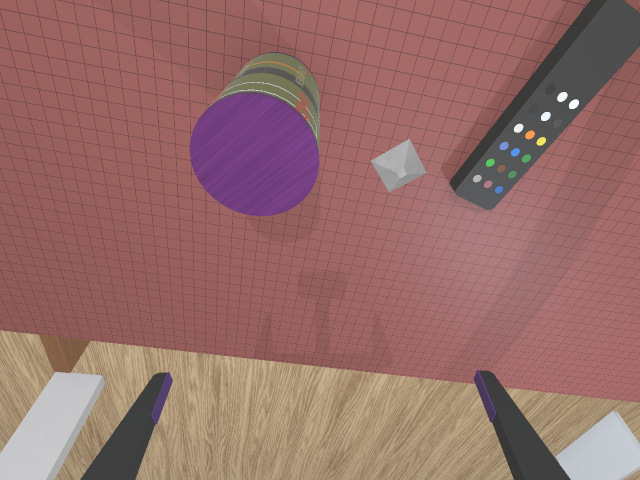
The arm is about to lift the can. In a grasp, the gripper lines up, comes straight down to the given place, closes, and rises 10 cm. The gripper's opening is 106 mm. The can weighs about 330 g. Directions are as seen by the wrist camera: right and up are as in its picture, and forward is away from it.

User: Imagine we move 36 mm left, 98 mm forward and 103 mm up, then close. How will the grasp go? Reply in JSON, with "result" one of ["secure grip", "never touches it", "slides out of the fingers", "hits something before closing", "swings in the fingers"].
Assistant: {"result": "secure grip"}

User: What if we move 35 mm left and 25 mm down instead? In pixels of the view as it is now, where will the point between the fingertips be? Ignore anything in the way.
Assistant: (222, 446)

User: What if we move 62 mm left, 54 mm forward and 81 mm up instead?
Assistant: (198, 172)

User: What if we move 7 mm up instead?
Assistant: (322, 355)

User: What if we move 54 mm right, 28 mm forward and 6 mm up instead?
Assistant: (450, 335)

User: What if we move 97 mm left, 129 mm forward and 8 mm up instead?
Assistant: (185, 295)

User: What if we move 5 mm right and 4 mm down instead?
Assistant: (338, 387)

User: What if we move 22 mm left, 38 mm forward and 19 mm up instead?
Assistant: (274, 301)

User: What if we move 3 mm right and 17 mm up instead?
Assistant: (331, 324)
